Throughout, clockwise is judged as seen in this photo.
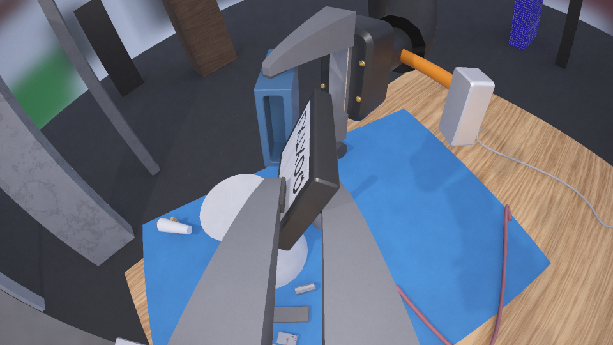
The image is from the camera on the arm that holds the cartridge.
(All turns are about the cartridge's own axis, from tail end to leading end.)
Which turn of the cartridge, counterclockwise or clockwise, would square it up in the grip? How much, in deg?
25° counterclockwise
